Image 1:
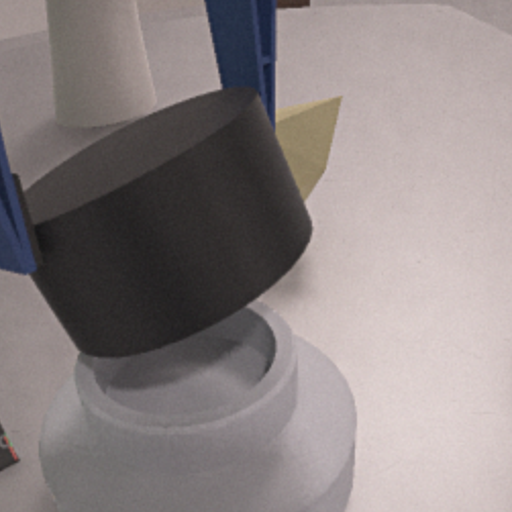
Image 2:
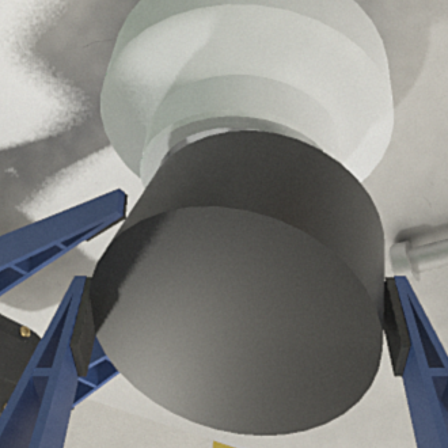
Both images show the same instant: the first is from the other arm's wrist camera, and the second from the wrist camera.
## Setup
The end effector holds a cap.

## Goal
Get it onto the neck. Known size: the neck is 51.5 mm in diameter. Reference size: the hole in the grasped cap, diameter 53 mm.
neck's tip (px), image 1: (183, 350)
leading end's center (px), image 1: (188, 273)
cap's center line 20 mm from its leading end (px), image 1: (146, 194)
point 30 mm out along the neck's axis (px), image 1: (165, 235)
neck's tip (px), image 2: (240, 186)
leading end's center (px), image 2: (258, 241)
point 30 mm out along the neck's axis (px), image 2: (230, 289)
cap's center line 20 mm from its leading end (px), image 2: (241, 296)
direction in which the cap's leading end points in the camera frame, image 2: [0.21, -0.48, 0.85]
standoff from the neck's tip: 17.3 mm
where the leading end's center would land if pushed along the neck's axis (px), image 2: (262, 184)
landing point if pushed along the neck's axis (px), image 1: (196, 335)
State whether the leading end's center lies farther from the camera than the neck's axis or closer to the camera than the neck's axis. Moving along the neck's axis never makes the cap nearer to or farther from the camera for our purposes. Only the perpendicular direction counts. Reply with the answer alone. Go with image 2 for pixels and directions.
closer
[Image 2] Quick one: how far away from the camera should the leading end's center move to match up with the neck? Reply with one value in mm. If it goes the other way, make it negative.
1.4
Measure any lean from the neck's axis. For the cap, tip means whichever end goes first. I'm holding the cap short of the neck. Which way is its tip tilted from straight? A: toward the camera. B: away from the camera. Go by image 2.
B
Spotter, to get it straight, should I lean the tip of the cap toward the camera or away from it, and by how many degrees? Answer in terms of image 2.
Toward the camera, 19°
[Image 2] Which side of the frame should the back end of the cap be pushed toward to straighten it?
Right
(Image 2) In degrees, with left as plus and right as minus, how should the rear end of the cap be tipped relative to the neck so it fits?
-9°
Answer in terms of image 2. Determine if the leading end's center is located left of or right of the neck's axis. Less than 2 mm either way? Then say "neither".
right
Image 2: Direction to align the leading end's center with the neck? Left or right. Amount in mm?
5.5 mm left
